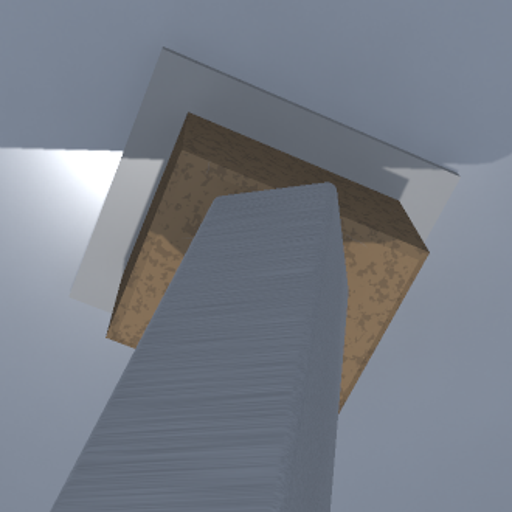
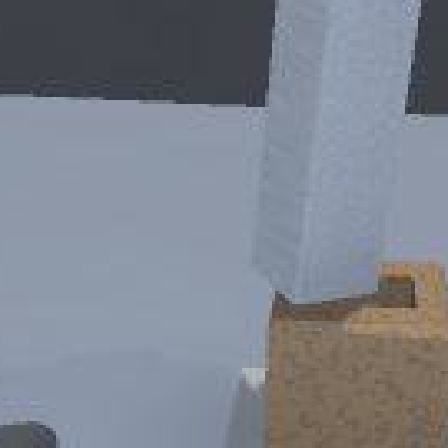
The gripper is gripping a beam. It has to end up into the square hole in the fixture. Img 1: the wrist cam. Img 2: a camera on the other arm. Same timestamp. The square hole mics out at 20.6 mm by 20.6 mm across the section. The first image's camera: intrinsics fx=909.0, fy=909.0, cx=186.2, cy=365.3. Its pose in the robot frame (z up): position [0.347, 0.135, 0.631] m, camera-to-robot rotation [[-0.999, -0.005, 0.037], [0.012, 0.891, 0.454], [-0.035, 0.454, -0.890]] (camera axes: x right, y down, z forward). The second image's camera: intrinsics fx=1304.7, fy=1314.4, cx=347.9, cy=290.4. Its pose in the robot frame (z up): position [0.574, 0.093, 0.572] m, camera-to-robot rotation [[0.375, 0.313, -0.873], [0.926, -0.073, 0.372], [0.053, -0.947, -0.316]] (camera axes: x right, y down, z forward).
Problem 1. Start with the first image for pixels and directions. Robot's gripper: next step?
Swing the beam's rear end 9° right, pivoting on its tip. Roll it 33° clockwise, as seen from its rear end. Shift the beam 4.4 mm left and 10.0 mm farther from the camera. Then guide it straight in.
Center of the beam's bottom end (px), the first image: (281, 248)
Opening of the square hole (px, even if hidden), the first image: (261, 301)
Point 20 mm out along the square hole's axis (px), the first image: (266, 353)
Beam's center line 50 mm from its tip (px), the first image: (239, 400)
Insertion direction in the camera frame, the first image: [0.04, -0.45, 0.89]
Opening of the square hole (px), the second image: (365, 289)
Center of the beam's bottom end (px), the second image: (313, 277)
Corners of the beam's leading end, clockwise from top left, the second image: (247, 262), (330, 250), (380, 292), (294, 306)
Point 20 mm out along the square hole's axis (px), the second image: (371, 194)
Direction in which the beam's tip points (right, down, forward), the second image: [-0.13, 0.89, 0.44]
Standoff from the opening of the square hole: 2.5 mm
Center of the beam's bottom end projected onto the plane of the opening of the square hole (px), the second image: (313, 288)
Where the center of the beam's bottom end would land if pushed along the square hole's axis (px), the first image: (280, 243)
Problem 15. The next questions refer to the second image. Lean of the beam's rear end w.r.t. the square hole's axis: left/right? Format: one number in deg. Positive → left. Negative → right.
-4
